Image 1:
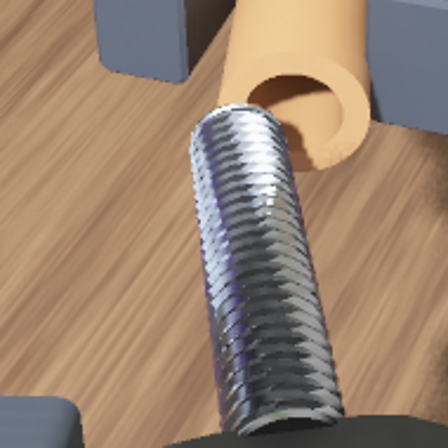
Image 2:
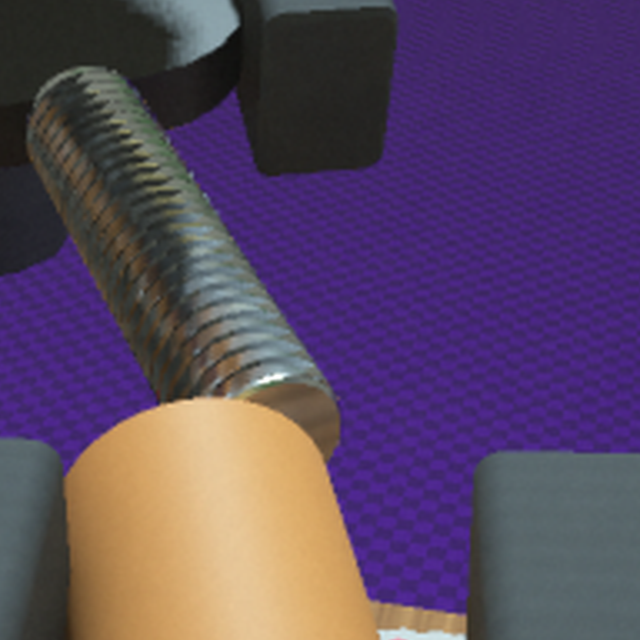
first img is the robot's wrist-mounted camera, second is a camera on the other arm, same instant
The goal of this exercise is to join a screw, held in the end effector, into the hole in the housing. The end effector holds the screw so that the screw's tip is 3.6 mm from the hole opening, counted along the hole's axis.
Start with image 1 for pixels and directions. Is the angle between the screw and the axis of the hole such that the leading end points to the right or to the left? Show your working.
Leading end at (237, 139)
20 mm back along its center line: (265, 314)
If it were straight, that would be at (208, 322)
The difference has a component of 56.0 px to the right
At about 14.54 px/mm, that's 56.0 / 14.54 = 3.9 mm
Its tail end leans asin(3.9 / 20) = 11° that way, so its leading end points to the left
=> left

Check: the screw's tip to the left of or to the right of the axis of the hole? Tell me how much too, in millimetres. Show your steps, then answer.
Leading end at (237, 139), hole at (293, 114)
Gap along the axis ≈ 3.6 mm
Pushed straight in, it lands at (241, 112)
Its miss has a component of 52.3 px to the left
Scale that way ≈ 11.8 px/mm
Offset = 52.3 / 11.8 = 4.4 mm
=> 4.4 mm left

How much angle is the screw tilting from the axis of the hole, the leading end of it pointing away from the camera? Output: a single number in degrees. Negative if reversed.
3

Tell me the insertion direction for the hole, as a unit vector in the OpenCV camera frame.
[0.04, -0.55, 0.83]

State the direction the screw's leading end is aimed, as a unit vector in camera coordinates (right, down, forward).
[-0.16, -0.53, 0.84]

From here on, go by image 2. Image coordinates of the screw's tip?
(272, 445)

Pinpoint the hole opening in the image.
(192, 512)

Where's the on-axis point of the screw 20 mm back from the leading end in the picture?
(140, 220)

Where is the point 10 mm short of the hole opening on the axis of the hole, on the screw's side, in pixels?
(163, 374)

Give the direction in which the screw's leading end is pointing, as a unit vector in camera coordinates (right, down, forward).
[0.40, 0.38, -0.83]

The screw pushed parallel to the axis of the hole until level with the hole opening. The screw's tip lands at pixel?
(287, 498)
